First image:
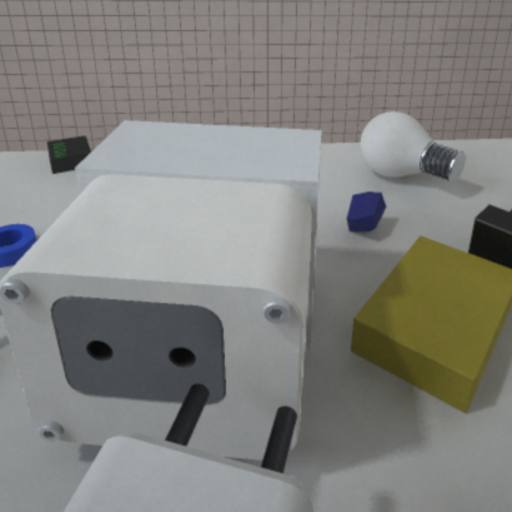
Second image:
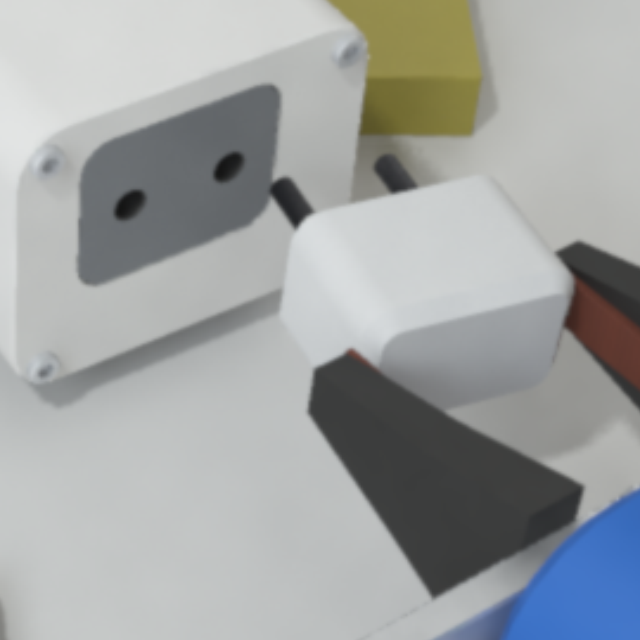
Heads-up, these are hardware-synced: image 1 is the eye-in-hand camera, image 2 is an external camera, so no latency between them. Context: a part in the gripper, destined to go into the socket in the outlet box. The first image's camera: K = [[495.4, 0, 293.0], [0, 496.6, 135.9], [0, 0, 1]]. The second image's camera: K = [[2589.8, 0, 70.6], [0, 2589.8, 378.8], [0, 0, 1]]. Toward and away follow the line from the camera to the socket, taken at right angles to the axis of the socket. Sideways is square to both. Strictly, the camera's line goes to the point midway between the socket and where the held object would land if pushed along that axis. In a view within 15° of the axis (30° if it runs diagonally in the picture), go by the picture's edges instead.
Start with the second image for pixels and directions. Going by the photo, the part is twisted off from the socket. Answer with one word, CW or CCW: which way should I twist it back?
CCW

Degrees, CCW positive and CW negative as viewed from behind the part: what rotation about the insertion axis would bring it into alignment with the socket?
2°

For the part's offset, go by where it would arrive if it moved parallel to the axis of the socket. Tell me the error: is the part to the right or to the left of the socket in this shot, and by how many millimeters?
To the right, 19.0 millimeters

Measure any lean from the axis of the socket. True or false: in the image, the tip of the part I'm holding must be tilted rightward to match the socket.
False

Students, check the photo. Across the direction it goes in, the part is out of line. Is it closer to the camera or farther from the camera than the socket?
Farther

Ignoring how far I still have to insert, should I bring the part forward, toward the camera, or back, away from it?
I should bring it forward.
